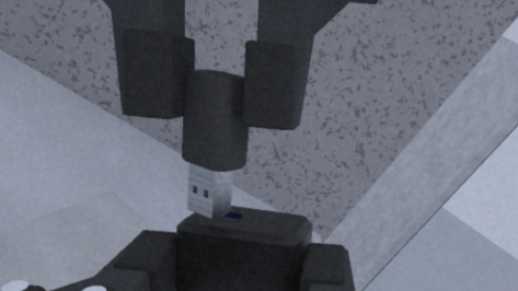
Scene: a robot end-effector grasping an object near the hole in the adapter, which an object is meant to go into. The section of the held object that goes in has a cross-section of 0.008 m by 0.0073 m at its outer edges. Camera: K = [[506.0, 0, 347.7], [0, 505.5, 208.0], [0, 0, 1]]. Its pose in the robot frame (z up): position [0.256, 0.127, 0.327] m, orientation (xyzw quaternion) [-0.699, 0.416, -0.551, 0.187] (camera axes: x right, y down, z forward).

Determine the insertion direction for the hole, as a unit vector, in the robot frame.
[-0.12, -0.53, -0.84]
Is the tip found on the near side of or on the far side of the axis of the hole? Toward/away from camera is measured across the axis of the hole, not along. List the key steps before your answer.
Tip at (211, 211), hole at (226, 215)
Gap along the axis ≈ 3.5 mm
Pushed straight in, it lands at (210, 225)
Its miss has a component of 9.9 px to the near side
Scale that way ≈ 1.22 px/mm
Offset = 9.9 / 1.22 = 8.1 mm
Answer: Near side
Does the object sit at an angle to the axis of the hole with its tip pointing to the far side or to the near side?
Far side
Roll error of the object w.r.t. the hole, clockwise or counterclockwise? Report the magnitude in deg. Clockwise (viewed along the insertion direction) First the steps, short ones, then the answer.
Across its tip, its midline runs from (199, 206) to (223, 216)
Matched to the hole, that would run from (194, 208) to (227, 214)
So it's rolled about 23° clockwise
Answer: Clockwise, 23°
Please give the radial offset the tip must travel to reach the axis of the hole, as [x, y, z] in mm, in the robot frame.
[8.8, -1.8, -0.2]
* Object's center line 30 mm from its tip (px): (218, 83)
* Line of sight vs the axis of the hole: 73°
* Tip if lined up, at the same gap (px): (226, 202)
